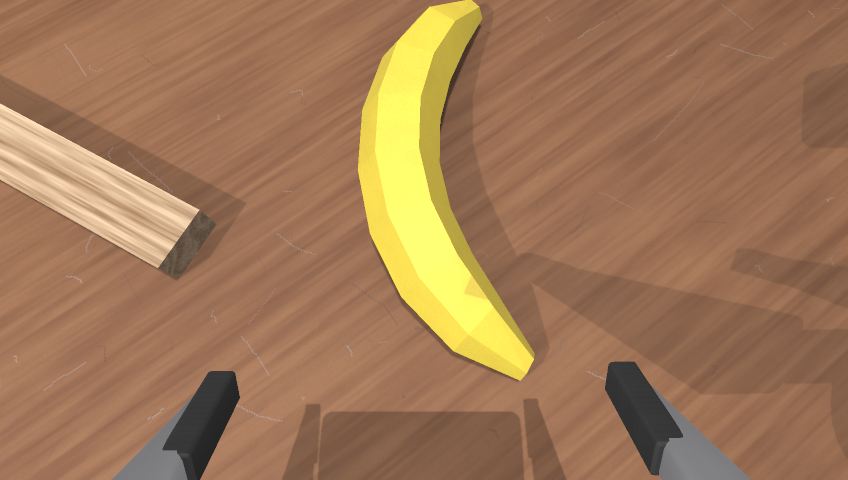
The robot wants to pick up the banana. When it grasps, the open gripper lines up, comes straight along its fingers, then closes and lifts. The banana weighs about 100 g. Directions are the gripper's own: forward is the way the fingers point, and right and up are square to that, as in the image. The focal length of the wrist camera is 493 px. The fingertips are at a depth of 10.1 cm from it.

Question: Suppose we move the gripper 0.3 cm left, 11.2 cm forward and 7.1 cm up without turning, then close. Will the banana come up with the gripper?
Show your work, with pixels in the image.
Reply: Open fingertips: [302, 19] and [511, 16]
Their height above the table: 5.6 cm
Way in: clear.
Between the pads: nothing. They close 3.7 cm short of it.
Answer: No
